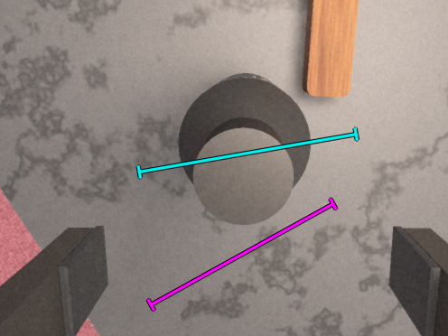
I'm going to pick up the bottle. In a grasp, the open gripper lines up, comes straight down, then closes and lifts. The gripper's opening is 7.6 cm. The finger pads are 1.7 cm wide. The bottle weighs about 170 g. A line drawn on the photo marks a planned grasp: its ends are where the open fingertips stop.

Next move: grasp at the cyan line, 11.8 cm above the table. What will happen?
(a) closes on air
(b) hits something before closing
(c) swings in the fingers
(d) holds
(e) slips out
d
